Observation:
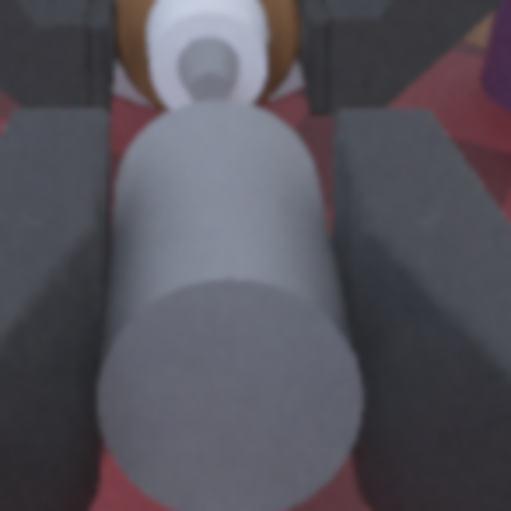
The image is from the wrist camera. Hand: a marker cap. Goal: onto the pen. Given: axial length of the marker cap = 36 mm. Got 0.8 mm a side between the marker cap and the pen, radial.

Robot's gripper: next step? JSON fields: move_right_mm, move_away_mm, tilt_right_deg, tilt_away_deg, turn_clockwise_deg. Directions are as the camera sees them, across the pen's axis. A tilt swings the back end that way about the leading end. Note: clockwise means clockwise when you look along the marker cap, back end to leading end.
{"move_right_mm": -0.2, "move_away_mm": -0.1, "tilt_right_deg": 0, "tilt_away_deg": 0, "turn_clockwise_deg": 0}
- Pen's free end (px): x=209, y=91
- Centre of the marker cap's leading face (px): x=217, y=195
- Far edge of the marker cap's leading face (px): x=221, y=289
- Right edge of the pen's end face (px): x=229, y=90
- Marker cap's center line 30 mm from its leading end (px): x=227, y=359
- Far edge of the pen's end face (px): x=210, y=110
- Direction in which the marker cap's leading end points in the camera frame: [0.00, -0.24, 0.97]
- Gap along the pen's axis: 27.5 mm
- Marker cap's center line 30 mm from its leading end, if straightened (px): x=225, y=360
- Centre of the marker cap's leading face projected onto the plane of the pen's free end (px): x=212, y=92
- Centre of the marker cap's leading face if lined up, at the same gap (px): x=214, y=194
